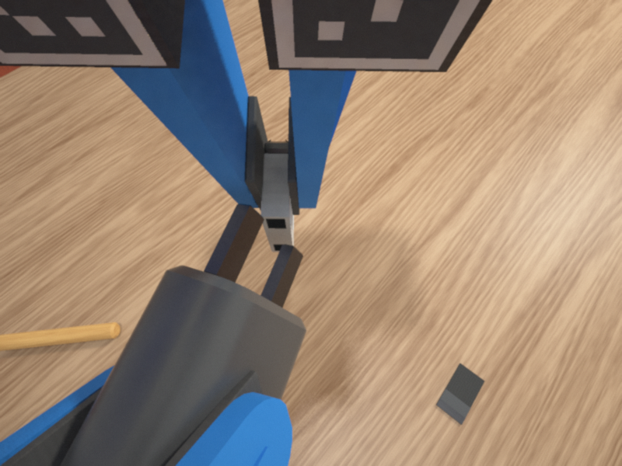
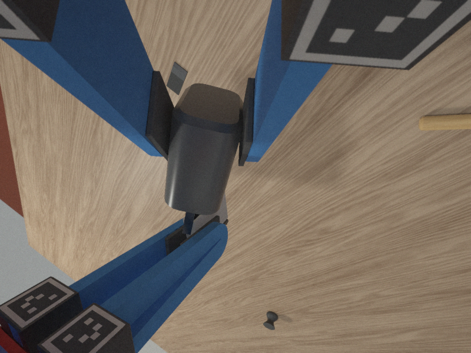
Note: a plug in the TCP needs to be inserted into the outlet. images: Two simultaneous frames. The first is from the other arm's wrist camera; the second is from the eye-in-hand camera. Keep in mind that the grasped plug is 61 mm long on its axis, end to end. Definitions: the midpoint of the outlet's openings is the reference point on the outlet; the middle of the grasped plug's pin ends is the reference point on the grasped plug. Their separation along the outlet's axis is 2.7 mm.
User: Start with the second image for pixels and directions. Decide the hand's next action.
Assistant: Swing the plug's rear end 16 degrees left and 14 degrees to the far side, pivoting on its tip. Roll it 27 degrees clockwise, as seen from its rear end. Move the plug 8.1 mm right and 9.5 mm to the far side. Then push it straight in.
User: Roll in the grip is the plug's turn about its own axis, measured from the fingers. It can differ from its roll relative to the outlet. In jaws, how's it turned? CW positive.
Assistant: +2°
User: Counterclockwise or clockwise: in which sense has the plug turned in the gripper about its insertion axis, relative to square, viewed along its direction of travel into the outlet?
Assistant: Clockwise
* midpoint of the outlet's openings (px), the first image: x=279, y=237
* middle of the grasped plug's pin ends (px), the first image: x=274, y=231
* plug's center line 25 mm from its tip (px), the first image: x=234, y=323
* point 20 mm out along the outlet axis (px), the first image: x=277, y=304
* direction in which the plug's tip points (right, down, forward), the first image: [0.35, -0.88, 0.32]
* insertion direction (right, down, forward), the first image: [0.00, -0.94, 0.34]
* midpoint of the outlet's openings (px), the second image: x=205, y=204
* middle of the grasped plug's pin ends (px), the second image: x=191, y=213
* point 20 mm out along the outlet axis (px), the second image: x=200, y=172
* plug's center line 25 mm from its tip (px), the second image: x=198, y=175
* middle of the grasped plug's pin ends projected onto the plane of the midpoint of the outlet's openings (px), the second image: x=192, y=217
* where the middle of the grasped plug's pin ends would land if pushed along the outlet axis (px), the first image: x=275, y=221
